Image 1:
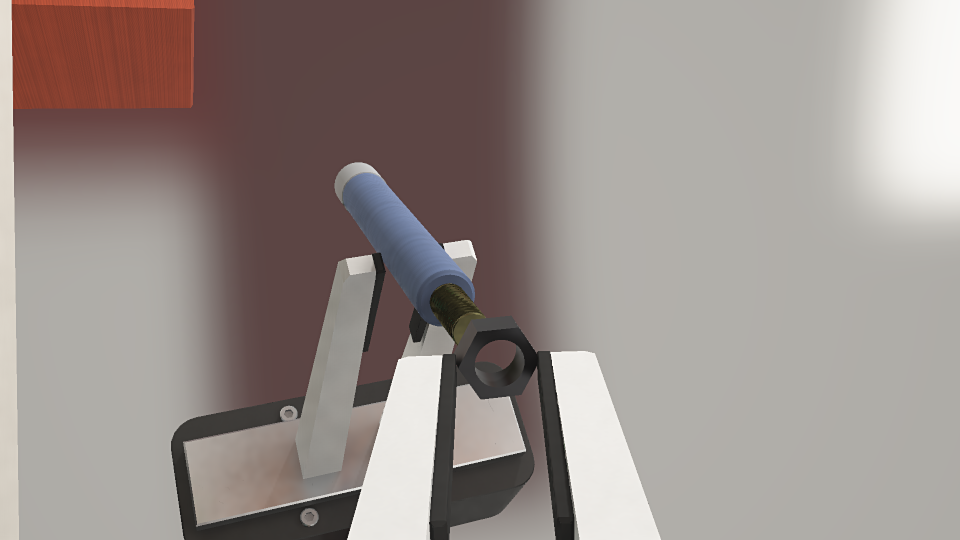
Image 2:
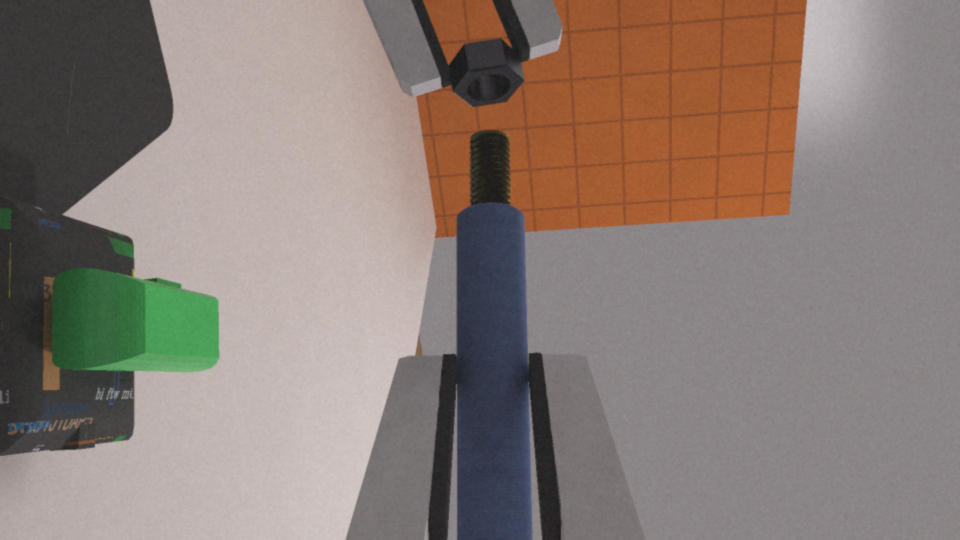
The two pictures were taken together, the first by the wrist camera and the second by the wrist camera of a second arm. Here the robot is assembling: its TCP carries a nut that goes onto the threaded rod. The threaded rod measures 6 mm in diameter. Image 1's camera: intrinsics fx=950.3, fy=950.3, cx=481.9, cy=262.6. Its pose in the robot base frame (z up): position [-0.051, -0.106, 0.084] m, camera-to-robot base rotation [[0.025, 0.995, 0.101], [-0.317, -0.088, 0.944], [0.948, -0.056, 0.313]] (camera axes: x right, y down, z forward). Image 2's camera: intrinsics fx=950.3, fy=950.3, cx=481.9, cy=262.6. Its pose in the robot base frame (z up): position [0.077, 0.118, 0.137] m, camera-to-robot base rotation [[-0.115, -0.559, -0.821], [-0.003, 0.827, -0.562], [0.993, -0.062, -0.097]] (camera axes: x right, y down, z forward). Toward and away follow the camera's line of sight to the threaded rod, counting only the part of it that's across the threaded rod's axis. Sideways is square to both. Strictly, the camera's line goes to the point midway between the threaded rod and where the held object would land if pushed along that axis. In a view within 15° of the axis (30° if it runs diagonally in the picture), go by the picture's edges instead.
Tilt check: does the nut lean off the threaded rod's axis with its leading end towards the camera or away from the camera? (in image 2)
Towards
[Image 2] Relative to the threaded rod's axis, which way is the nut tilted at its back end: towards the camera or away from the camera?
Away
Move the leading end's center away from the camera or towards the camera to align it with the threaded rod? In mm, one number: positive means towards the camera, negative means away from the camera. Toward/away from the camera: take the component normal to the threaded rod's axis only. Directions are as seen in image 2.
1.3
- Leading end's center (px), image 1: x=492, y=350
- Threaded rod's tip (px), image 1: x=471, y=331
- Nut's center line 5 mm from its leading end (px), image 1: x=499, y=363
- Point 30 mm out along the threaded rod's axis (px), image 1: x=552, y=435
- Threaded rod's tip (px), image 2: x=489, y=138
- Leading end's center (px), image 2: x=488, y=87
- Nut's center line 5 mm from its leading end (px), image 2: x=483, y=61
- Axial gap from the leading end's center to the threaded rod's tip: 9.1 mm
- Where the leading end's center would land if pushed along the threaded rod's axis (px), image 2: x=489, y=142
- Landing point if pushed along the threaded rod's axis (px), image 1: x=471, y=323
